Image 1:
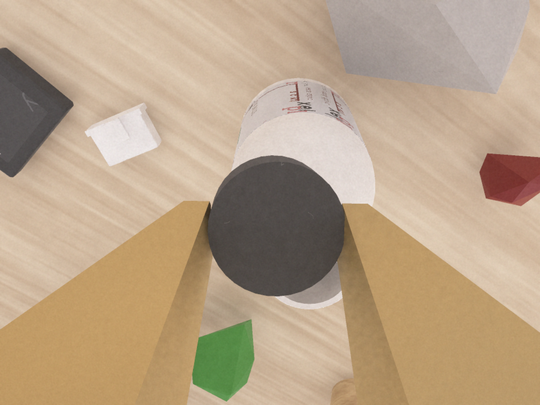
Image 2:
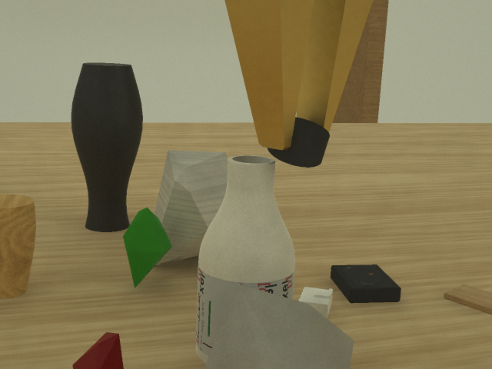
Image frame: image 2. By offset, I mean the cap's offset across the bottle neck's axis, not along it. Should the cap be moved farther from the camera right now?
Yes
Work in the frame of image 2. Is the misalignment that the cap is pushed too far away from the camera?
No
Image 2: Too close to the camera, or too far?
Too close.
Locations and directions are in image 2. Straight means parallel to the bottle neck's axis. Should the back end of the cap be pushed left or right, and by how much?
Left, 11°
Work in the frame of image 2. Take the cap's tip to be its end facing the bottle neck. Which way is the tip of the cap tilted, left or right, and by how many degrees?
Left, 11 degrees
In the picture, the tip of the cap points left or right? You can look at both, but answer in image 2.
left
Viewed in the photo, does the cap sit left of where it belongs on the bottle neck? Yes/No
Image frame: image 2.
No
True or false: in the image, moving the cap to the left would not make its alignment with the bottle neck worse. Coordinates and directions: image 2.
True
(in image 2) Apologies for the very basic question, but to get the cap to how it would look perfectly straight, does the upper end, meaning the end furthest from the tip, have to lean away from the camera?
Yes
